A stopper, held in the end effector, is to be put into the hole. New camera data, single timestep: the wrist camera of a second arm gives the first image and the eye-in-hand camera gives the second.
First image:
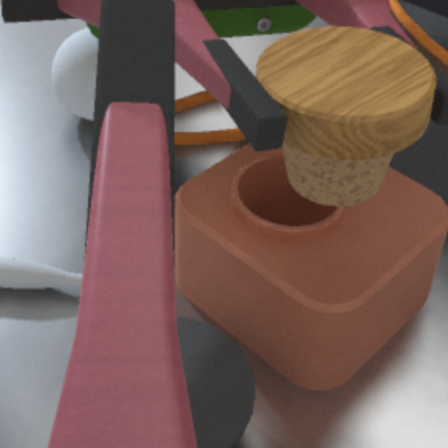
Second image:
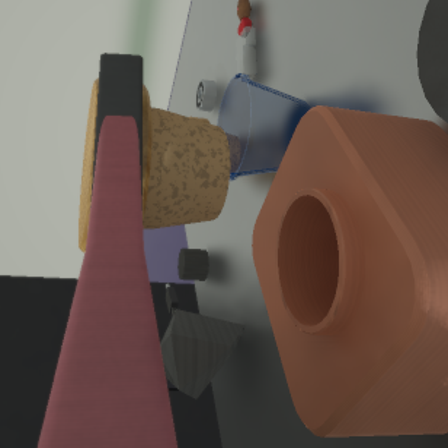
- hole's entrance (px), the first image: (289, 189)
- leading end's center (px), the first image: (334, 175)
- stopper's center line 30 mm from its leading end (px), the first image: (344, 76)
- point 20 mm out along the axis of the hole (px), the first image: (295, 135)
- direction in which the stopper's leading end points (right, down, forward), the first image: [-0.01, 0.80, 0.60]
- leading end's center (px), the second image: (213, 172)
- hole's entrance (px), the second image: (304, 258)
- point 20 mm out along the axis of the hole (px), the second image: (226, 253)
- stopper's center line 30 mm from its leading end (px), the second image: (96, 163)
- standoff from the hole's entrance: 22 mm
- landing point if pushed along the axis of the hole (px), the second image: (292, 180)
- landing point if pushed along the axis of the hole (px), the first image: (324, 236)
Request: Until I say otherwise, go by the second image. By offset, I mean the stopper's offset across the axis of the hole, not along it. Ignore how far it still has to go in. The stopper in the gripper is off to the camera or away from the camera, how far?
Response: Away from the camera, 8 mm.
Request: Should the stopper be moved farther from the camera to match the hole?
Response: No
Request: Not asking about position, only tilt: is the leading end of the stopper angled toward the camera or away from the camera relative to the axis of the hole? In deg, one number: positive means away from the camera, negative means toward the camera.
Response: 2
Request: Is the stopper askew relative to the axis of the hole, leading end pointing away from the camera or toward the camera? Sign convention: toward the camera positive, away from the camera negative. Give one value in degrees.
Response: -2
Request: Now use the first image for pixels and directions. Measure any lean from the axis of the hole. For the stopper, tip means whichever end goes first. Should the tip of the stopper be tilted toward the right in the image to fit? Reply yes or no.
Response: no
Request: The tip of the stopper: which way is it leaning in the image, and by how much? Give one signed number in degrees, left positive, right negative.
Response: -2°
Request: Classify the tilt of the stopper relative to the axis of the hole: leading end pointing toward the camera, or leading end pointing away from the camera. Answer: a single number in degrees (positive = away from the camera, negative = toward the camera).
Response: -1
